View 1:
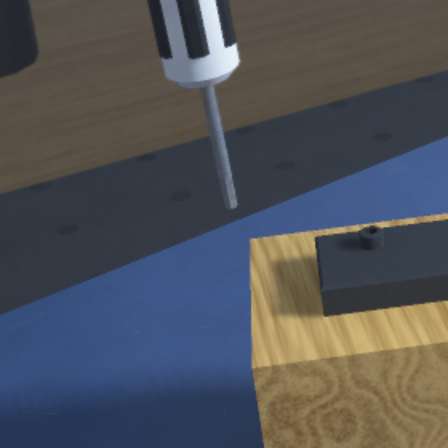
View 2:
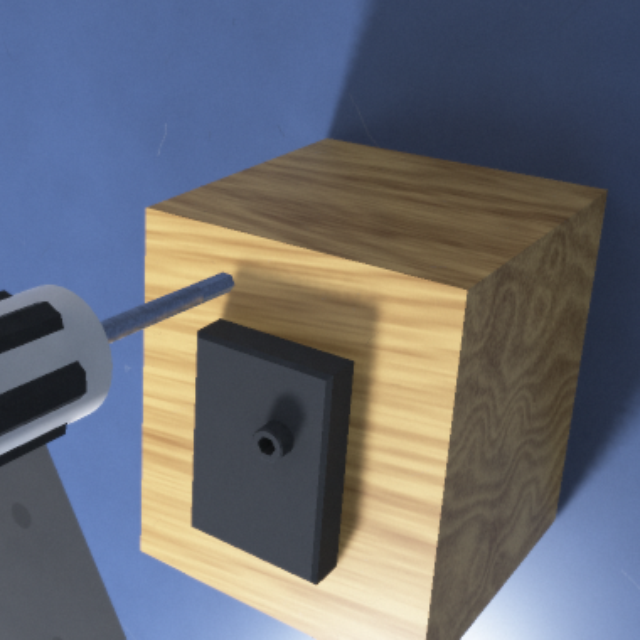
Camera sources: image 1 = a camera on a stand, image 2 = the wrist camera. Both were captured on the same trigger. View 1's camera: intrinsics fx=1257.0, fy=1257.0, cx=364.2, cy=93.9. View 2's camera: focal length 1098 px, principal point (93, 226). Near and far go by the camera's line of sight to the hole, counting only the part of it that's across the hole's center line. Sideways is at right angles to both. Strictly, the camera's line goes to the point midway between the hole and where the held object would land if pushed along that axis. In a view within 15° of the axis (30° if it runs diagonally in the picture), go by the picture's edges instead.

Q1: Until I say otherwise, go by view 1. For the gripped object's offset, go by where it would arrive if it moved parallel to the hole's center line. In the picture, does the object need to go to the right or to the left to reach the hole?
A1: It needs to go to the right.

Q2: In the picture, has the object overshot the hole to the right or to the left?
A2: It has overshot to the left.

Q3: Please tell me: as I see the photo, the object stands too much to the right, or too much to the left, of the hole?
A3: Too much to the left

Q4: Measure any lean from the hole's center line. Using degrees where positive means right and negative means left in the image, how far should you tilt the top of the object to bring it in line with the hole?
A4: 3°

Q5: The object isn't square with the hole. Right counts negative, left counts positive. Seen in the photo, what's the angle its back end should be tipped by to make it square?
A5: -3°

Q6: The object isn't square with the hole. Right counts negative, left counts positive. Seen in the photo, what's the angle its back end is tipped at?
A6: 3°

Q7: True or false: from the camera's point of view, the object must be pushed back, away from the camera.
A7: True

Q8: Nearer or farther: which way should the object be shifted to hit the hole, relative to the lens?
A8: Farther

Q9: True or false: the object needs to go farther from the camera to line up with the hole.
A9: True
